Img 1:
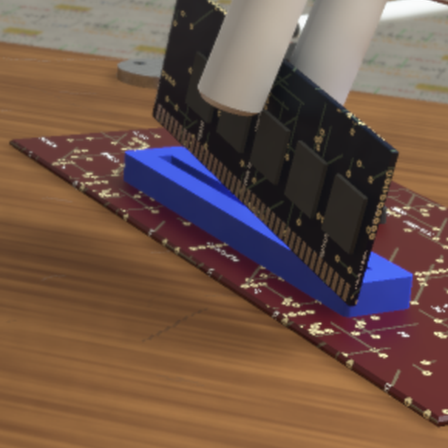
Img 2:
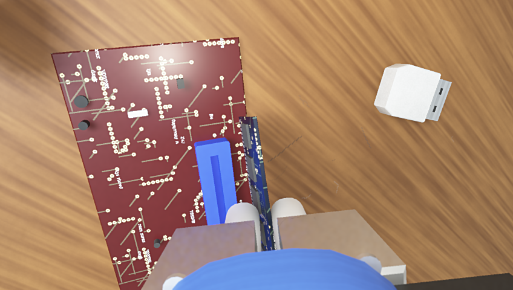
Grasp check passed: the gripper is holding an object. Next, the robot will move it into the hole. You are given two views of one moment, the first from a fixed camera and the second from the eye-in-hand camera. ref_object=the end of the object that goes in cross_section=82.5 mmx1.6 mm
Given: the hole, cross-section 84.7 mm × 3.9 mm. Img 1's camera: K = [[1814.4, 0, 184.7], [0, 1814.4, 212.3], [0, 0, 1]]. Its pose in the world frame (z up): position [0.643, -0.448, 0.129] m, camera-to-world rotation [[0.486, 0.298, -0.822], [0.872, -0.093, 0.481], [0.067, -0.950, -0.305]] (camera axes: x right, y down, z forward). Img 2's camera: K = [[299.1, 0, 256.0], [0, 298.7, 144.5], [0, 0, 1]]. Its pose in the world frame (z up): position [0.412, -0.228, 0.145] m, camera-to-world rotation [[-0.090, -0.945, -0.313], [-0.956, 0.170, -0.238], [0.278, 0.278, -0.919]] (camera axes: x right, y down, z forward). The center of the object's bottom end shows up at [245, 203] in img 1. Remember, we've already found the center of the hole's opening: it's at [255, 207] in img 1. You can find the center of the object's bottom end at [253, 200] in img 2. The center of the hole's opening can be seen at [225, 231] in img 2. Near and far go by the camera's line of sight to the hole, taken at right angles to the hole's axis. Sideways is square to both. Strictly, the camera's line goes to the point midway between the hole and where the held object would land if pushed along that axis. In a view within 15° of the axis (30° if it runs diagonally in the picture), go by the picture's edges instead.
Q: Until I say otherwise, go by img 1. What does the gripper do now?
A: Tilt the object's rear end 8 deg left and 8 deg farther from the camera, pivoting on its leading end. Move the object 0.0023 m right and 0.0241 m farther from the camera. Then push it straight in.
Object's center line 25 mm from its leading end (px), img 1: [272, 94]
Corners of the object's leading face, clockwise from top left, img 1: [155, 120], [161, 119], [350, 301], [343, 302]
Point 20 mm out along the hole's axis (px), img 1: [263, 120]
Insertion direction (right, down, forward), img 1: [-0.07, 0.95, 0.31]
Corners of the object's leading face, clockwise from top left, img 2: [239, 120], [242, 120], [266, 273], [263, 274]
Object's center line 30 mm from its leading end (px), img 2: [268, 220]
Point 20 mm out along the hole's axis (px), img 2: [232, 254]
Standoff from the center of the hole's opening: 0.0082 m
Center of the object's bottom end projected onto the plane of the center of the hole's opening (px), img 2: [248, 192]
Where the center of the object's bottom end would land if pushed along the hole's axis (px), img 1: [242, 241]

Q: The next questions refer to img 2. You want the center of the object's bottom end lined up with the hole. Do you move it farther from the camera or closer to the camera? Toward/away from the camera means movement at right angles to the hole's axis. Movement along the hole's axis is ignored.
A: Farther

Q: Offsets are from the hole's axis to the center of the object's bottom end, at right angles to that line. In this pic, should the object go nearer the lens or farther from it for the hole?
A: Farther
